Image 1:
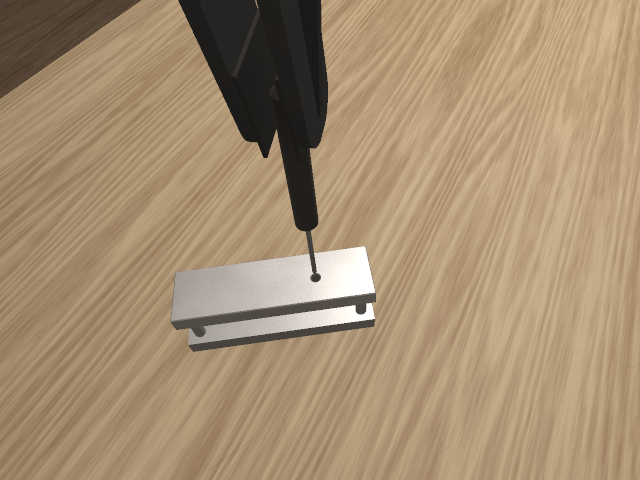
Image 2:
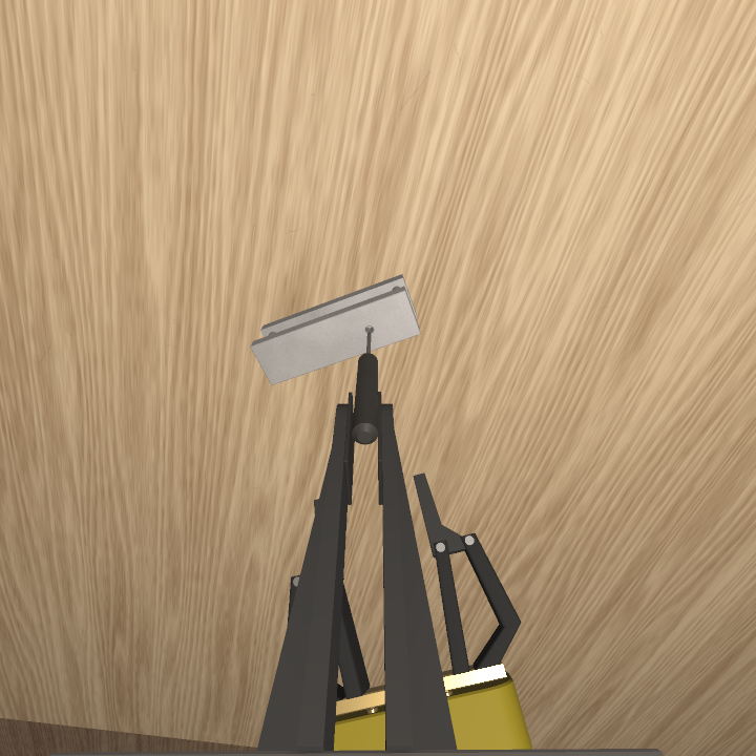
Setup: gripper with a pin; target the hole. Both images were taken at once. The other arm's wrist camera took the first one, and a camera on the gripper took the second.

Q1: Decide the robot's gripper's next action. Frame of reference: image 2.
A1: It's lined up and straight, so push it straight in.
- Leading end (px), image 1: (315, 274)
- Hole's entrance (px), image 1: (315, 277)
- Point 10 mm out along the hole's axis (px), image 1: (313, 264)
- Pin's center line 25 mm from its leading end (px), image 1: (309, 239)
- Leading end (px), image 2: (369, 331)
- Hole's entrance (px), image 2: (369, 330)
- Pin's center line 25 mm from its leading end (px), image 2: (368, 352)
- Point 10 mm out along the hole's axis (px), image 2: (369, 337)
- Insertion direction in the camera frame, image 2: [0.00, -0.46, 0.89]
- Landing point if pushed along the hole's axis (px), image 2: (369, 330)
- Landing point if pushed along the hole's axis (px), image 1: (315, 277)
